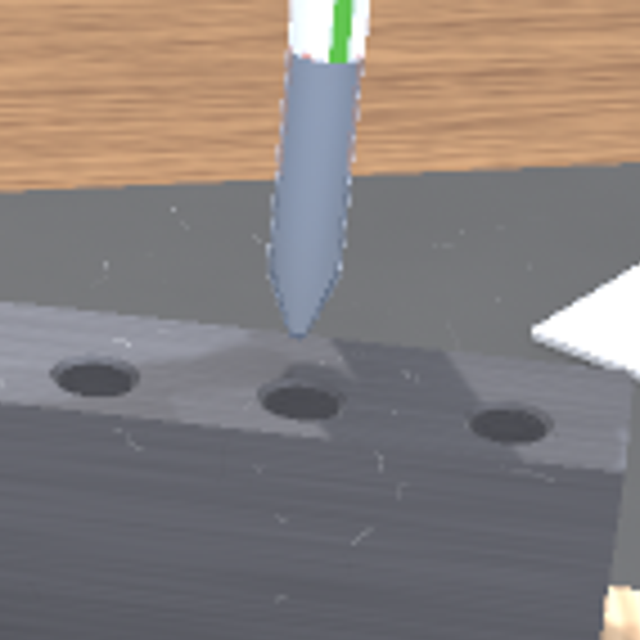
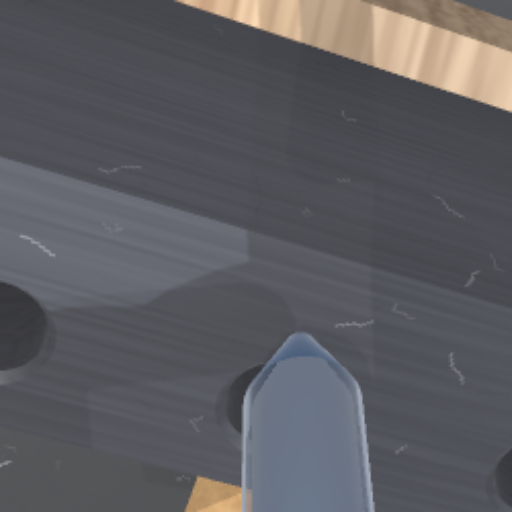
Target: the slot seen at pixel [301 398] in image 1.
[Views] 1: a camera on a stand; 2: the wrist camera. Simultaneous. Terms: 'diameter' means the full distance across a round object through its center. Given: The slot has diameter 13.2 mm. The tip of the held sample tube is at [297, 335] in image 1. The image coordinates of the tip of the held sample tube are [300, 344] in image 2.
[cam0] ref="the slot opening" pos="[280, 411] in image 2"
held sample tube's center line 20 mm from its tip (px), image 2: [305, 460]

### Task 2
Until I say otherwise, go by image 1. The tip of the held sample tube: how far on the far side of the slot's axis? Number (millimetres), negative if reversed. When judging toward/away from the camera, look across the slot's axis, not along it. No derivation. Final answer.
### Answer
14

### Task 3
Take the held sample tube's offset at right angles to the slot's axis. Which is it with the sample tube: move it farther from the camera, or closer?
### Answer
Move it closer to the camera, 14 mm.
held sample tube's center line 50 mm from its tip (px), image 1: [327, 38]
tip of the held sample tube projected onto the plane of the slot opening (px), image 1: [295, 360]
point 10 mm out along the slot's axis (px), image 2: [277, 472]
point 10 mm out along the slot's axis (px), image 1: [306, 343]

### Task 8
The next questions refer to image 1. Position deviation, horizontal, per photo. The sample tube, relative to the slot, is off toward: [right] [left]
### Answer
Left

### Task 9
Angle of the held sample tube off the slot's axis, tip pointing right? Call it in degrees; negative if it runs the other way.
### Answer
-1.2

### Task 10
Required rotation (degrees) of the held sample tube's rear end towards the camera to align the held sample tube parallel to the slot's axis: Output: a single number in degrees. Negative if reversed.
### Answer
5.8
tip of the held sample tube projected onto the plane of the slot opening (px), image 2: [300, 318]
